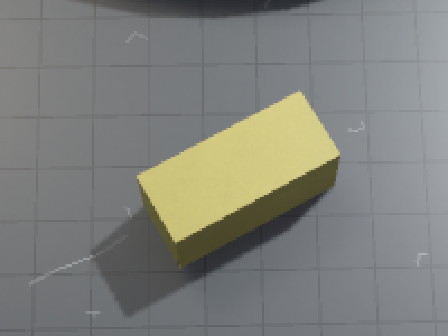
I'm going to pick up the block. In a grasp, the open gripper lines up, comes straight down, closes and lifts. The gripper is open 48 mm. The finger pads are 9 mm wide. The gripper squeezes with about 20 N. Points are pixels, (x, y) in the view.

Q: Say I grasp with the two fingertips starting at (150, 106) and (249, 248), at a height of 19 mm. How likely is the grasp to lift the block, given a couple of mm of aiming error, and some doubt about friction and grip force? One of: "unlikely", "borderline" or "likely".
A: borderline
